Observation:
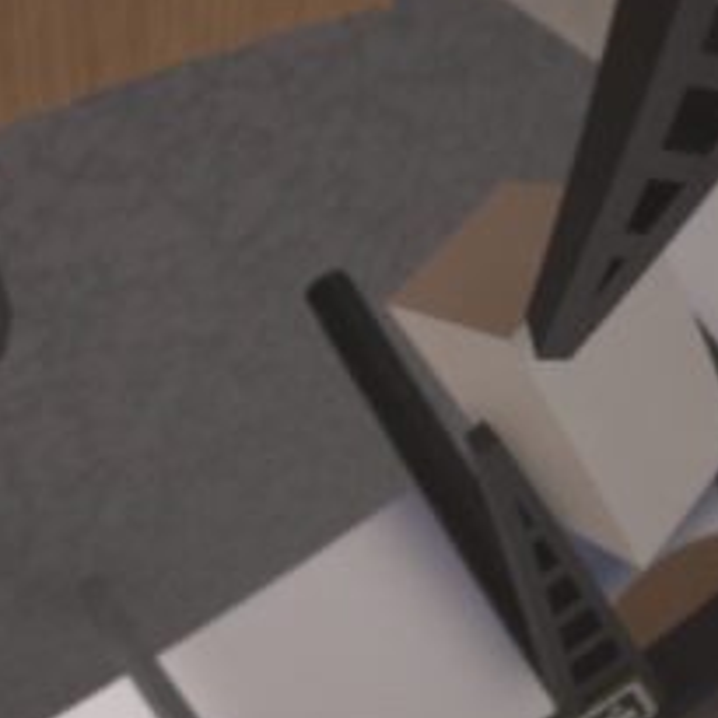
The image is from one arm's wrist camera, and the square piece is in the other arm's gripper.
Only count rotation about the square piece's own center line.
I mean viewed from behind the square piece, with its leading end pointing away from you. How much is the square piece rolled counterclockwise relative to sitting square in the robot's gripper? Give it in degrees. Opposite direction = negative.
-17
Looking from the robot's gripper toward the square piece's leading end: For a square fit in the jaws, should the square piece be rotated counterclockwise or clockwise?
Counterclockwise
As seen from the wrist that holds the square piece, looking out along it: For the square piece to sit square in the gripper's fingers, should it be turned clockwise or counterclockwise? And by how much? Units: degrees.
17° counterclockwise
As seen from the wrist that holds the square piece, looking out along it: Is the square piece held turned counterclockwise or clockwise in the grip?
Clockwise
